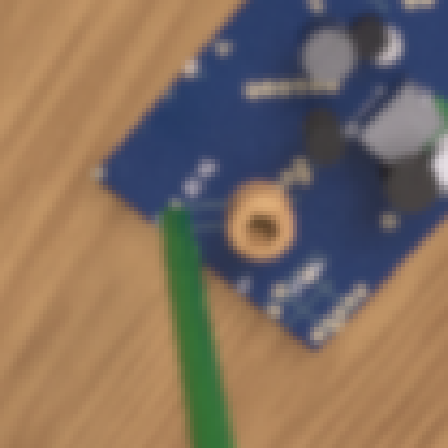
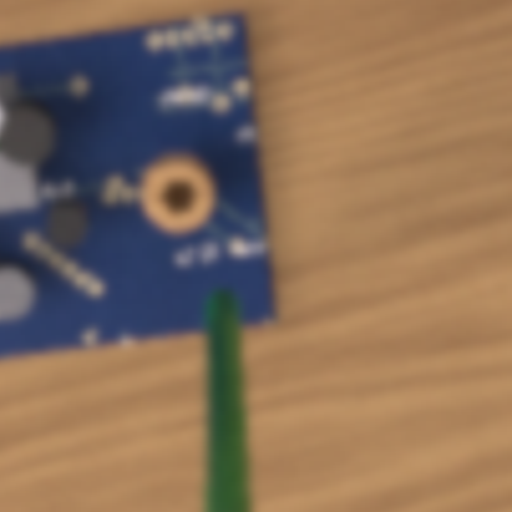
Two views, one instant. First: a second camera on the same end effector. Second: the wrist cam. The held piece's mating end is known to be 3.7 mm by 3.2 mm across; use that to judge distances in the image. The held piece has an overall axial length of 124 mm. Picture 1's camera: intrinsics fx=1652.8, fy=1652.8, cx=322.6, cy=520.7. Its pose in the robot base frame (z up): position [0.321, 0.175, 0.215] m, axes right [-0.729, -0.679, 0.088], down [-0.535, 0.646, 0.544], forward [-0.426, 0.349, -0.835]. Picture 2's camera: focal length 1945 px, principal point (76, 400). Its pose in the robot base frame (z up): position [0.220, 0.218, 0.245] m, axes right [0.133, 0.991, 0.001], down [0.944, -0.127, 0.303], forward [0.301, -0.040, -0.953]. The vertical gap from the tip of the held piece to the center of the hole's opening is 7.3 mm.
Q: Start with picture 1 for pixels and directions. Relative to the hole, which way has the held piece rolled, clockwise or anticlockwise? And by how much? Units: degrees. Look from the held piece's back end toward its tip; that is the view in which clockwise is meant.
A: Can't tell exactly from this view: probably between 15° clockwise and 19° anticlockwise. I'd look again from closer, or from another side.

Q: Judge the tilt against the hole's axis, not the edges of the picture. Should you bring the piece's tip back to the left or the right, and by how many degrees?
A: The right, 3°

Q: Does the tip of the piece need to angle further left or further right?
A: Further right

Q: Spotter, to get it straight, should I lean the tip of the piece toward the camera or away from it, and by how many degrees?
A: Toward the camera, 3°

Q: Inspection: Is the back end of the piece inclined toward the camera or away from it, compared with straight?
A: The back end is inclined 3° toward the camera.

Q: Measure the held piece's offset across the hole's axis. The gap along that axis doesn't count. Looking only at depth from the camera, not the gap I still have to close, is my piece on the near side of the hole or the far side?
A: It's on the near side.

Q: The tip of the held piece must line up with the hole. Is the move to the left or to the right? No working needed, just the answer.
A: right

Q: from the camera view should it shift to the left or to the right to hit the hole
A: to the right
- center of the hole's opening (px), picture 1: (261, 230)
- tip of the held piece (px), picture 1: (174, 218)
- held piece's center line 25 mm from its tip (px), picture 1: (189, 309)
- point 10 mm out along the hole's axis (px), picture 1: (266, 267)
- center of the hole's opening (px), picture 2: (179, 197)
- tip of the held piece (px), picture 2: (223, 304)
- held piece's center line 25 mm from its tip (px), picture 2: (224, 374)
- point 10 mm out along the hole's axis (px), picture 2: (184, 217)
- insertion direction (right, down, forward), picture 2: [0.00, -0.30, 0.95]
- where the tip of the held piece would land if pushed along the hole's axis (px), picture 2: (218, 286)
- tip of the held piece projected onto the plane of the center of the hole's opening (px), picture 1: (174, 193)
